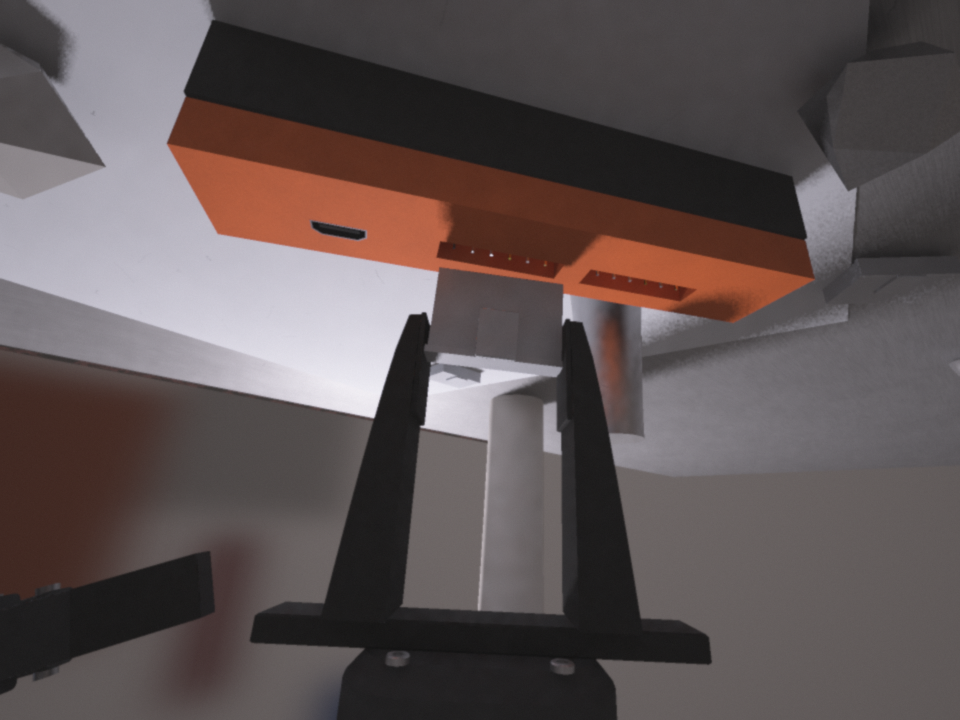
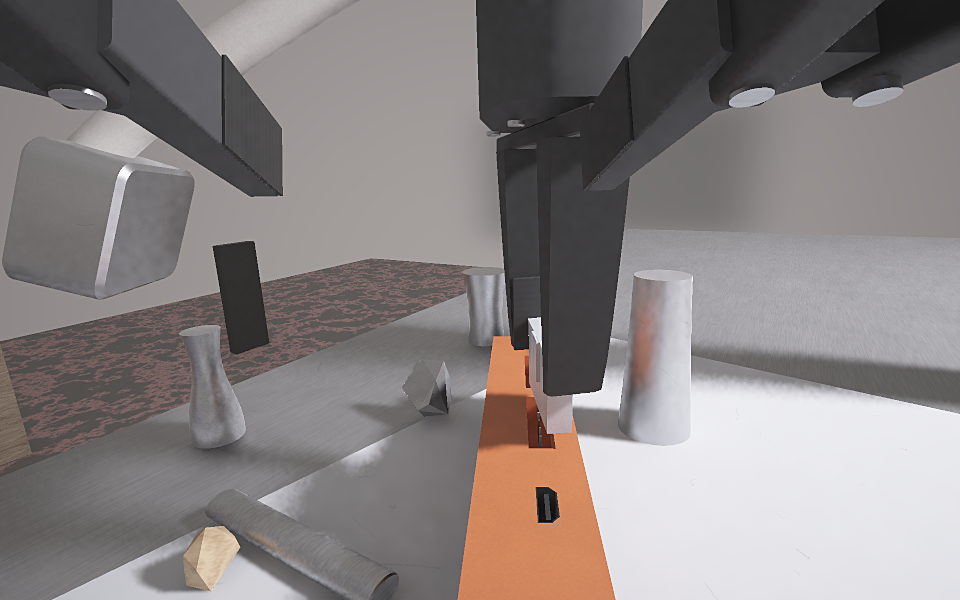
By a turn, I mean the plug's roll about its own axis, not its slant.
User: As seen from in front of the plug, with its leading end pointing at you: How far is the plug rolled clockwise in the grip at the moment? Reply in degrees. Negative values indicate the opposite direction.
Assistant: -6
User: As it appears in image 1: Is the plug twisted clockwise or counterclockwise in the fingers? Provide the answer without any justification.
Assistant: clockwise
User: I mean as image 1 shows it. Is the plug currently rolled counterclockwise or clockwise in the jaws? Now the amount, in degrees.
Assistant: clockwise, 6°
